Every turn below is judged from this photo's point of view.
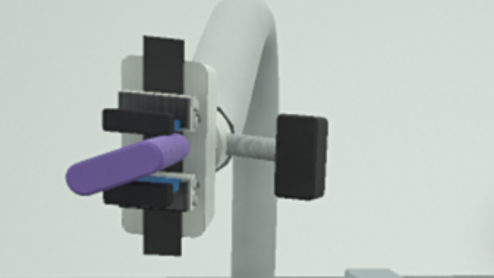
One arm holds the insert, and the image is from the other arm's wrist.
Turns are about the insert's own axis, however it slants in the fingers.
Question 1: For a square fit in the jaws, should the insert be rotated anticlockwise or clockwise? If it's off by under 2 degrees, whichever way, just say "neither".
clockwise
